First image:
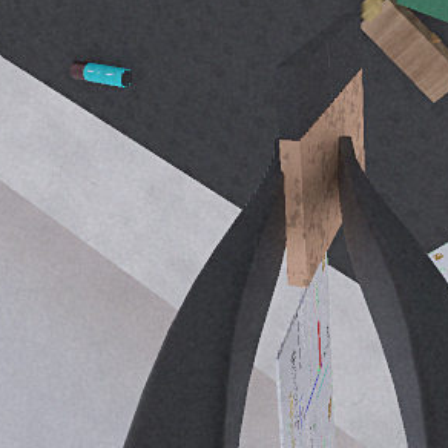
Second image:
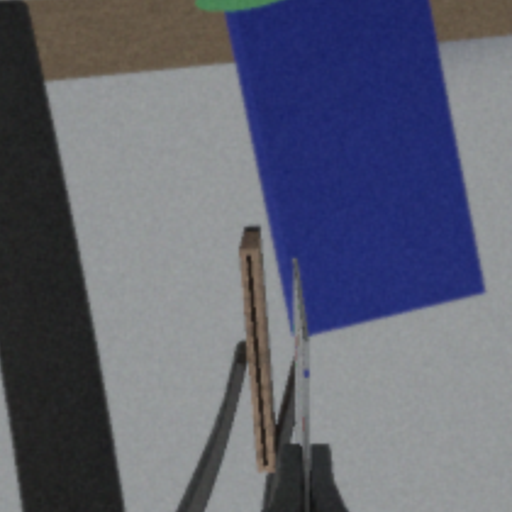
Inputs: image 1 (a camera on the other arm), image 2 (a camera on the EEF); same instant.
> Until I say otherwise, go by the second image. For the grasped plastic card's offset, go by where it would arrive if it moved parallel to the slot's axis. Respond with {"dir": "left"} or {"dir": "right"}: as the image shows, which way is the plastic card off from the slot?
{"dir": "right"}
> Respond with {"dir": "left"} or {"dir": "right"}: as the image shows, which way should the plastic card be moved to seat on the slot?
{"dir": "left"}
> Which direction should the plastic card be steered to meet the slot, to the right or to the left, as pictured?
It should be steered to the left.
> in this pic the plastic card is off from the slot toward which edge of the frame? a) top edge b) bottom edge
a
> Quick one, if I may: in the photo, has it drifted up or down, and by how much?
Up, 3 mm
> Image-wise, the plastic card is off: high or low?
High
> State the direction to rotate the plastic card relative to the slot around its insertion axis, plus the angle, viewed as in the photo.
counterclockwise, 3°
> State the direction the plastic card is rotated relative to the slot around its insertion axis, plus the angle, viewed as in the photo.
clockwise, 3°
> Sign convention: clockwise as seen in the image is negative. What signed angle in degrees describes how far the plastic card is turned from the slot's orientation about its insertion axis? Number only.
-3
